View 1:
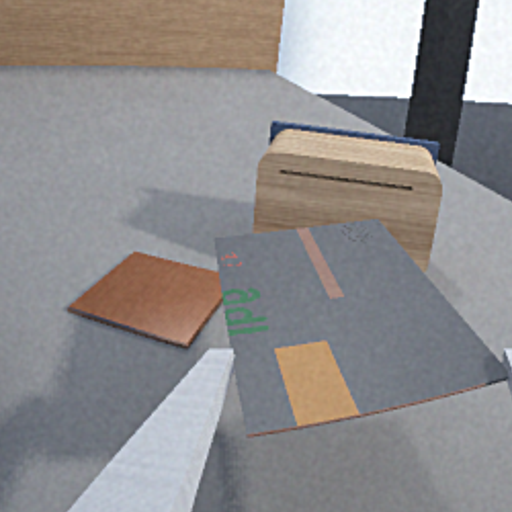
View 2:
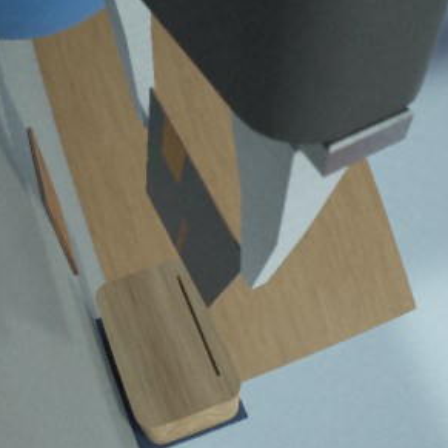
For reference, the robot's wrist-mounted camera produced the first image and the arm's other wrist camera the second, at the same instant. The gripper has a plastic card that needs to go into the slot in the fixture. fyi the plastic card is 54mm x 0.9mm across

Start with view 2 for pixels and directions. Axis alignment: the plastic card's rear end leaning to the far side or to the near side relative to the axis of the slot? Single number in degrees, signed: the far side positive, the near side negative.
-17
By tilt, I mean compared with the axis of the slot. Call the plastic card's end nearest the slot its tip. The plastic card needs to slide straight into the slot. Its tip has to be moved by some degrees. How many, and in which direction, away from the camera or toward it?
17 degrees, toward the camera.
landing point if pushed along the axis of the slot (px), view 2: (183, 300)
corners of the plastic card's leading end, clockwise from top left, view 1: (218, 237), (373, 219), (373, 221), (218, 240)
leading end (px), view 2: (176, 248)
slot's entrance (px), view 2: (197, 323)
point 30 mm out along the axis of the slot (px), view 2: (194, 296)
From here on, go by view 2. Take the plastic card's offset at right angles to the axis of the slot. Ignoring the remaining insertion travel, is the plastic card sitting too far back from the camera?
Yes.
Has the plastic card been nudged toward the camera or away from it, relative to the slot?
Away from it
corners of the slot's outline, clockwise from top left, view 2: (176, 277), (179, 276), (220, 374), (216, 375)
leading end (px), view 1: (297, 229)
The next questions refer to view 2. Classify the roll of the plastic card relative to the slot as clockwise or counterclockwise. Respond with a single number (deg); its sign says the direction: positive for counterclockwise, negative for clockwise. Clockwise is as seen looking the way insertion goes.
8
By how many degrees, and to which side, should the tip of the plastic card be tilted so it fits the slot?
6° to the right
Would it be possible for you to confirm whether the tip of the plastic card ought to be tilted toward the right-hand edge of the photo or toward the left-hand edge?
It ought to be tilted toward the right-hand edge.
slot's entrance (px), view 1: (346, 180)
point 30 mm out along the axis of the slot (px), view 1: (342, 207)
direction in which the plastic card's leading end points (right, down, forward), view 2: [-0.13, 0.27, 0.95]
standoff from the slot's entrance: 49.9 mm
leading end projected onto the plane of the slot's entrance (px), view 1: (312, 180)
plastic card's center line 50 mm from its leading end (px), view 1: (338, 312)
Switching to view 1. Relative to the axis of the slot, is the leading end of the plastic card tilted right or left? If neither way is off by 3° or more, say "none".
left
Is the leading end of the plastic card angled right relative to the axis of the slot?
no
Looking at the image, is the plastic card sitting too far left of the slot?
Yes
